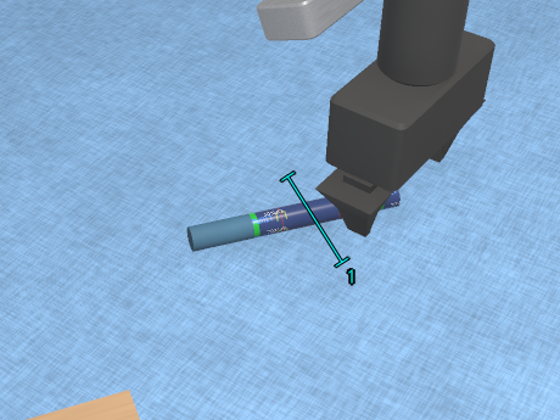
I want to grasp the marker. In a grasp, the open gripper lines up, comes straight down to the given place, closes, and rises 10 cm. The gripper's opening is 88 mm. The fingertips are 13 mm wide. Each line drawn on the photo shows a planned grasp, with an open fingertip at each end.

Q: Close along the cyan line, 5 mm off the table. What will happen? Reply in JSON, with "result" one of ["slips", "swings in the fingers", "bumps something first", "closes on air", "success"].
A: {"result": "success"}
